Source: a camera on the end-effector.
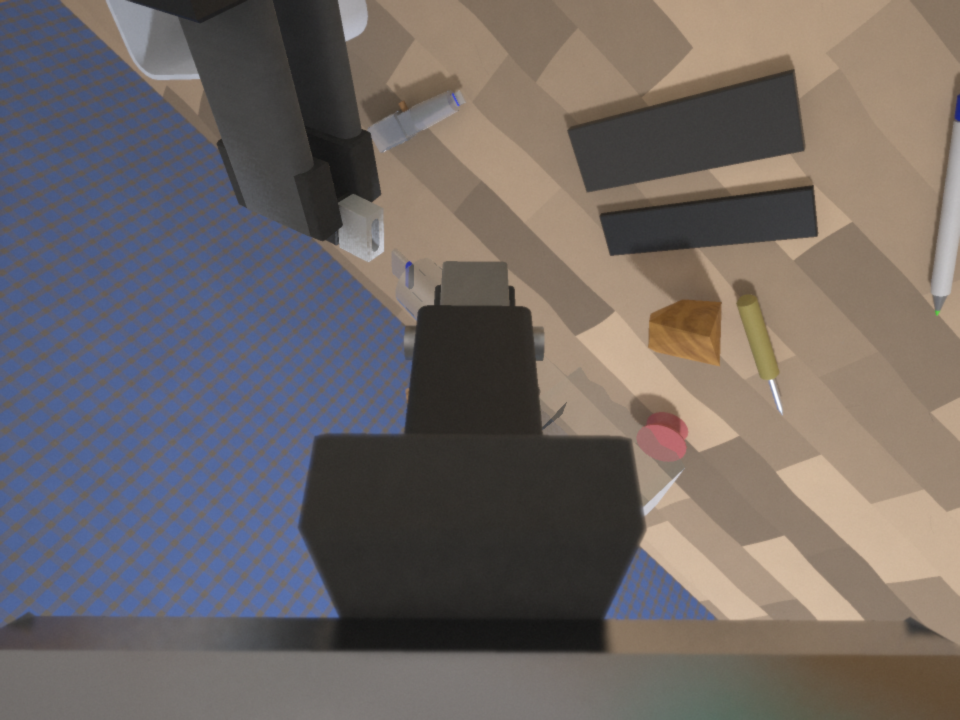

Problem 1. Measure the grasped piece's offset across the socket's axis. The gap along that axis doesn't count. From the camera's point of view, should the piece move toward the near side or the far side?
Toward the far side.
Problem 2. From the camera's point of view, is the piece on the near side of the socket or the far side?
The near side.
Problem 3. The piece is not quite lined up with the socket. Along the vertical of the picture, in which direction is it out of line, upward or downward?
Downward
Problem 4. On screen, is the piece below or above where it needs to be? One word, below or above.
below
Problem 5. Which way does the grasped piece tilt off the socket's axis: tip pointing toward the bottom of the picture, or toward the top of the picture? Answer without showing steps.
up
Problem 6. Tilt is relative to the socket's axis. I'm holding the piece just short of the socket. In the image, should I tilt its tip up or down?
Down
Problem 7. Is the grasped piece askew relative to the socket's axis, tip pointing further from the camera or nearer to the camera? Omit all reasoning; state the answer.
further
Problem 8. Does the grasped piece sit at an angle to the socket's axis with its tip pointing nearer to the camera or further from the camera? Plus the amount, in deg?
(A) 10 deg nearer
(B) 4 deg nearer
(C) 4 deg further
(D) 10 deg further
C
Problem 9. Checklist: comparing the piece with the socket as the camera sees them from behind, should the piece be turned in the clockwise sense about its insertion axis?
Yes
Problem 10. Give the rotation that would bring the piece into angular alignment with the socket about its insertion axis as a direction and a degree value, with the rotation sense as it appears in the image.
clockwise 7 deg
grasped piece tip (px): [394, 260]
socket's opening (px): [375, 235]
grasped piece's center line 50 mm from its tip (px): [571, 430]
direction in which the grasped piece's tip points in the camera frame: [-0.66, -0.64, 0.38]
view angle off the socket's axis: 58 deg
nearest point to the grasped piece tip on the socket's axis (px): [407, 251]
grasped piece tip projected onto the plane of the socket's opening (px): [362, 244]
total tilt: 15 deg
